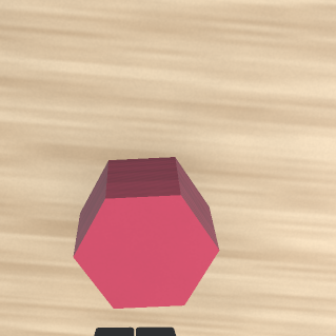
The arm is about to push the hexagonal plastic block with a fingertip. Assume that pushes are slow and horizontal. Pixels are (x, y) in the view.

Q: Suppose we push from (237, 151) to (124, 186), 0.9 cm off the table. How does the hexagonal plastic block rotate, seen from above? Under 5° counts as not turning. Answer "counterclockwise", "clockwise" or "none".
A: counterclockwise
